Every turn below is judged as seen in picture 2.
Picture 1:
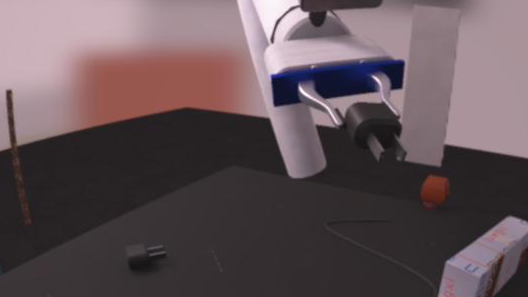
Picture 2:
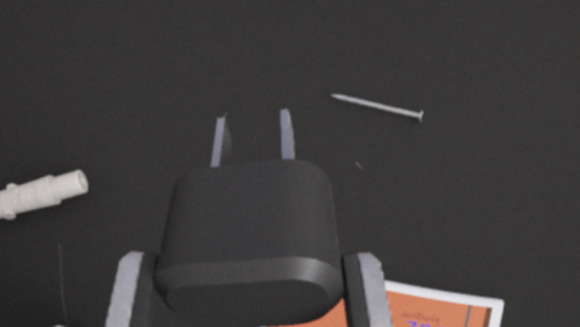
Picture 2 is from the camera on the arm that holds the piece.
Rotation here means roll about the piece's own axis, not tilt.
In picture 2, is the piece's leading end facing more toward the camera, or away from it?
away
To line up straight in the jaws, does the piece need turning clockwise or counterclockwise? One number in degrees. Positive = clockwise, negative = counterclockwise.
11
